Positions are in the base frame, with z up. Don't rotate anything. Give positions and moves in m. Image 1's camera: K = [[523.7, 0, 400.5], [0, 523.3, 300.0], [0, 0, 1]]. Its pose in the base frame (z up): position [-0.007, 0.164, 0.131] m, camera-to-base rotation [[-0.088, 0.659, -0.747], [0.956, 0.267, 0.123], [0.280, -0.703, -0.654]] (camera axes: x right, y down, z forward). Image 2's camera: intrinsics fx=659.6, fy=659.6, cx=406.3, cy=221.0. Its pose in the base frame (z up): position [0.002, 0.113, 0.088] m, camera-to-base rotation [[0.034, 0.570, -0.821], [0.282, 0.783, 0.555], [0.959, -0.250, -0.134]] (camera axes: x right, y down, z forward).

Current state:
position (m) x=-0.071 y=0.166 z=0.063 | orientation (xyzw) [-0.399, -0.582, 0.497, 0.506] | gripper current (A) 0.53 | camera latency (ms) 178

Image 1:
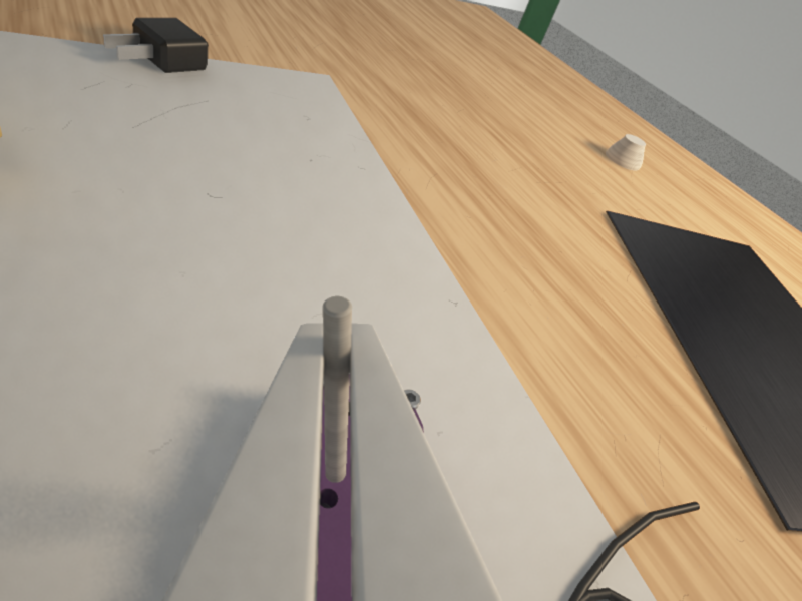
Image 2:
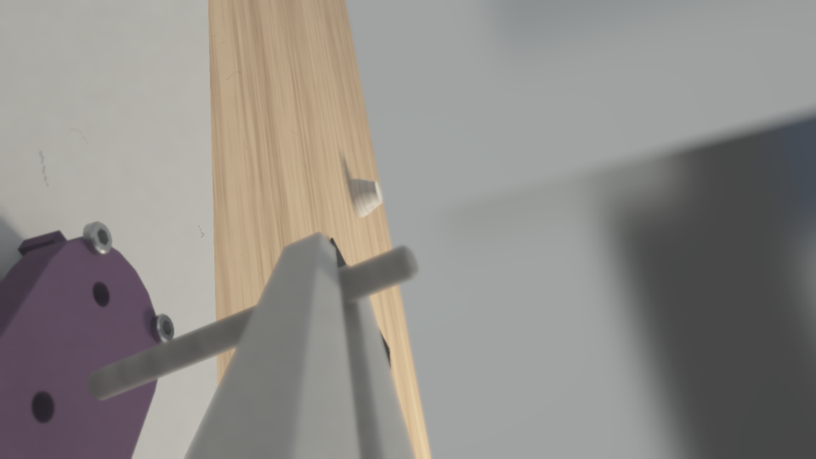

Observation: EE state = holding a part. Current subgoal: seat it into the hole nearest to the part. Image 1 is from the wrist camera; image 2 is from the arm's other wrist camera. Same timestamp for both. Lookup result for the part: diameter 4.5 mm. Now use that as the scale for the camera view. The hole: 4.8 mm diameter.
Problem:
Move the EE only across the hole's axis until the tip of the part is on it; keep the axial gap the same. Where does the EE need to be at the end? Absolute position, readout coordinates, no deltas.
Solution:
x=-0.070 y=0.166 z=0.063
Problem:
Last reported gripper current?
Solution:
0.53 A
